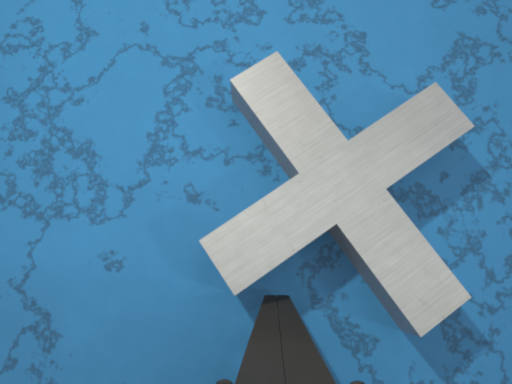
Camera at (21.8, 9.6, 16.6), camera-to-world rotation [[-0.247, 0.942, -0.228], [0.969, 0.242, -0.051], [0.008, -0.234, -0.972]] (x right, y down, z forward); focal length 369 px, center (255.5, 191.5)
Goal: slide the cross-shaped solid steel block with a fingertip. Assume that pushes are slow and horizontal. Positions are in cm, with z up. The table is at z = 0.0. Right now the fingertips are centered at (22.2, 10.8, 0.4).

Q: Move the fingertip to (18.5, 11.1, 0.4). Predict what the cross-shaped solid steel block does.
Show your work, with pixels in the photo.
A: The push goes from (276, 298) to (304, 215).
In the photo, it goes mostly up.
The center of mass is at (337, 186). Projected to the push's height, it's at (334, 189).
The push's line passes left of the center of mass.
Pushing up, left of the center of mass, turns it clockwise.
Answer: It slides, and turns clockwise by about 10° (seen from above).
